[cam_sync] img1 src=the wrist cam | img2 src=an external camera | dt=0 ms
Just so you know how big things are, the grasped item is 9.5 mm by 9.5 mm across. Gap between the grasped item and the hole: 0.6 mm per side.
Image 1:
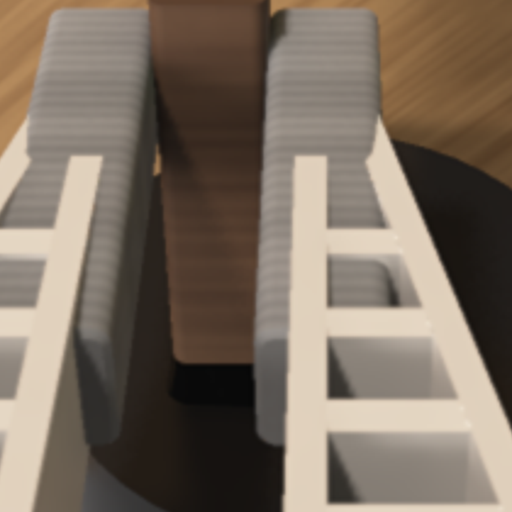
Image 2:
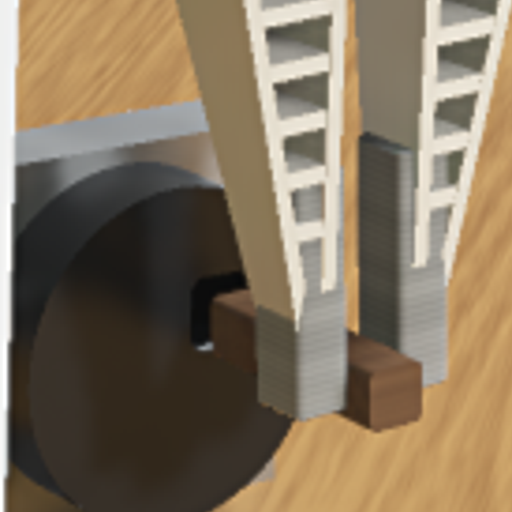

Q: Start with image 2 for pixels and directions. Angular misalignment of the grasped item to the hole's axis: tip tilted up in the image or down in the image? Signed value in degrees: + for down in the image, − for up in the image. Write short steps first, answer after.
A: Tip at (236, 321)
30 mm back along its center line: (352, 376)
If it were straight, that would be at (352, 376)
The difference has a component of 0.0 px down in the image
At about 6.78 px/mm, that's 0.0 / 6.78 = 0.0 mm
Its tail end leans asin(0.0 / 30) = 0° that way
So: 0

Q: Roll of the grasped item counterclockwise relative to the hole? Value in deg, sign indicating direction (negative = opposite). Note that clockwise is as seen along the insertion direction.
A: 3

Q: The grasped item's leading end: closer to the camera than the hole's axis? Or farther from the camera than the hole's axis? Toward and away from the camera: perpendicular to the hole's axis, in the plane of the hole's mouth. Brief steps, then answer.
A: Image 2: tip at (236, 321), hole at (221, 310)
Image 1: tip at (226, 324), hole at (231, 358)
Let g be the gap along the axis, d the offset away from image 2's camera, and s the offset downward in image 2
s ≈ 0.6 mm
In image 2 it looks 2.9 mm out along the axis: 0.63 g + 0.78 d = 2.9
In image 1 it looks -0.3 mm across the axis (right is positive): -0.8 d + 0.6 s = -0.3
Solving: g = 3.6 mm, d = 0.8 mm
So: Farther

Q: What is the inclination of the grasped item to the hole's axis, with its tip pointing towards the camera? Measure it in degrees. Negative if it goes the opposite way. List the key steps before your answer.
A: If it were straight, the grasped item would be seen about 39° from end-on
It's seen about 39° from end-on
Its tail end leans 39 - 39 = 0°
So: 0

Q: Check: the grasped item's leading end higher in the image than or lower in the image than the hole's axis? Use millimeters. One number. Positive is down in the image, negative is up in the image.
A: 0.6

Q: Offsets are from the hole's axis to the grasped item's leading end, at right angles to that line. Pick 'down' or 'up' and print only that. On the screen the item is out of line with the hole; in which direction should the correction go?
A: up

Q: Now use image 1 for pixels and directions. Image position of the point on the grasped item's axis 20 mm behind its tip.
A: (218, 165)

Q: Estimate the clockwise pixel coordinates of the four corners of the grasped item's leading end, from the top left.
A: (180, 287), (277, 287), (275, 362), (172, 362)

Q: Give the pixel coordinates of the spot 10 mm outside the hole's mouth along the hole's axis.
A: (228, 283)

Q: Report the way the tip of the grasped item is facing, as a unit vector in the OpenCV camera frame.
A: [0.00, 0.84, 0.54]

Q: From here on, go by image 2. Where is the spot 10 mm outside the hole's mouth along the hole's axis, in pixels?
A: (258, 327)

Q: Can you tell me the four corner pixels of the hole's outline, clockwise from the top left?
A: (193, 282), (250, 270), (248, 337), (192, 349)

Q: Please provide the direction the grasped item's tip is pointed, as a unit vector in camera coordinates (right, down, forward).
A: [-0.58, -0.38, 0.71]

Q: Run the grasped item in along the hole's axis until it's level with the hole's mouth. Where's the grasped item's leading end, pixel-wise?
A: (223, 315)

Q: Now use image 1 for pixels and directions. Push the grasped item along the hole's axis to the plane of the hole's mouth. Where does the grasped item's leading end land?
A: (227, 350)

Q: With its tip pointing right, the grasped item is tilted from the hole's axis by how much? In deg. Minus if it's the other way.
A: 0
